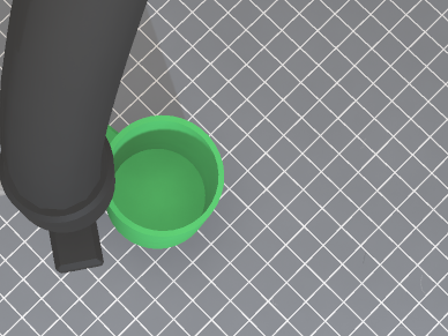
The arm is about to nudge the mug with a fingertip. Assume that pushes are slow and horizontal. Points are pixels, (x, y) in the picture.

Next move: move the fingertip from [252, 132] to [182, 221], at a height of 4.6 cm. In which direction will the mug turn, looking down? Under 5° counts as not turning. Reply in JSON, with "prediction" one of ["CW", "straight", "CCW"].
{"prediction": "CW"}
